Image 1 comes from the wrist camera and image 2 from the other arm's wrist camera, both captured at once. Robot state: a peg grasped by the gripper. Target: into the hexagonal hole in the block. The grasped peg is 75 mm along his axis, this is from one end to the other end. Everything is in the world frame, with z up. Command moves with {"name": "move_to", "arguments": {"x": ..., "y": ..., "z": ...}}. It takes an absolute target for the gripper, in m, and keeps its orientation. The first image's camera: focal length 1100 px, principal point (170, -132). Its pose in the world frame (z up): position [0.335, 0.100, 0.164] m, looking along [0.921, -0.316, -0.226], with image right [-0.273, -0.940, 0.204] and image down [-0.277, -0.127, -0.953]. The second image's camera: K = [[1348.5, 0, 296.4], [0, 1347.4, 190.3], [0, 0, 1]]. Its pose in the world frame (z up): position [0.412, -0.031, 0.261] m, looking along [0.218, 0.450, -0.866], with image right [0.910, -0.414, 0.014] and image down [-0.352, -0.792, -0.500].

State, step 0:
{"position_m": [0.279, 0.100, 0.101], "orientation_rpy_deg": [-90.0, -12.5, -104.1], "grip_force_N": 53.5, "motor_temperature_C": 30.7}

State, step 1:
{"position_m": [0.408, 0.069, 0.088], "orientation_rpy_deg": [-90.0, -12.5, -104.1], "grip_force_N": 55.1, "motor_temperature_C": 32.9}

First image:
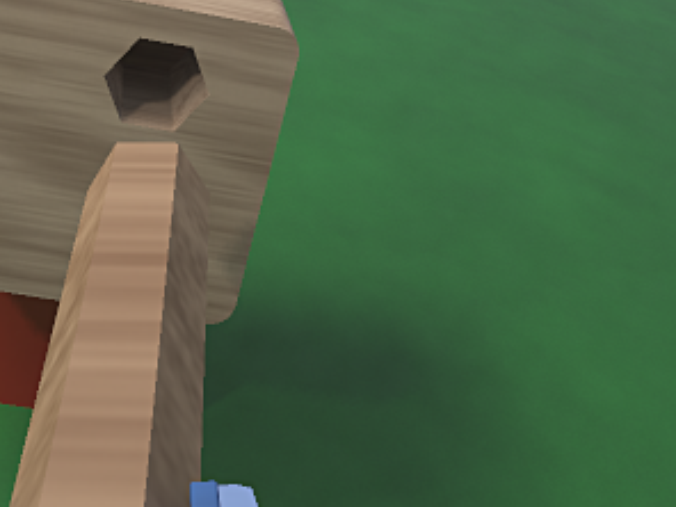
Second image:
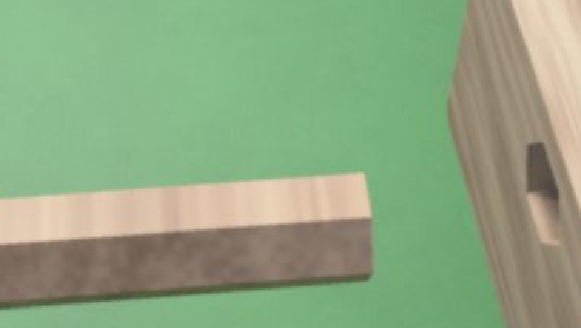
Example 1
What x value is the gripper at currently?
0.408 m
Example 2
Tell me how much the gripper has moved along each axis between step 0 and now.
[0.129, -0.031, -0.013]
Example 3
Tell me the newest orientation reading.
[-90.0, -12.5, -104.1]
